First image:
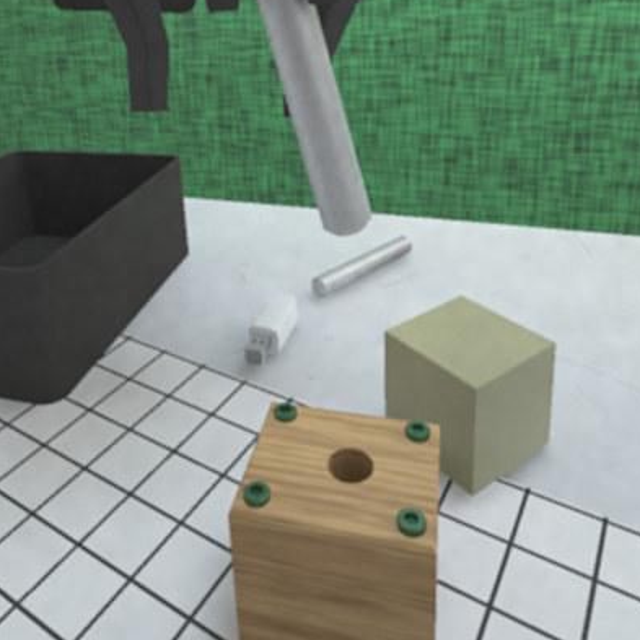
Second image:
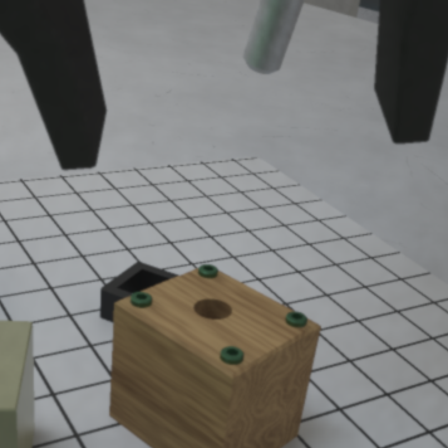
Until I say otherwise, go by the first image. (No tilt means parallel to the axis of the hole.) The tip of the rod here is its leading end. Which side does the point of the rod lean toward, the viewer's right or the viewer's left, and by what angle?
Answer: The viewer's right, 13.3°
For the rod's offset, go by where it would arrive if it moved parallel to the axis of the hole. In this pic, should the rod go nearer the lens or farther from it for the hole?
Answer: Farther
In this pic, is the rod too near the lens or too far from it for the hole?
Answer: Too near
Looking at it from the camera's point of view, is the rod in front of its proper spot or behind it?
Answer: front
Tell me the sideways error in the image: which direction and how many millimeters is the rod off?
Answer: Right, 1.1 mm
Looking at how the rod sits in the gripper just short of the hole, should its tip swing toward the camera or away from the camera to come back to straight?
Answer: Its tip should swing 2.3° away from the camera.
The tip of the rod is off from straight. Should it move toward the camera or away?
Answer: away
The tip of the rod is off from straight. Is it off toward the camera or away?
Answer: toward
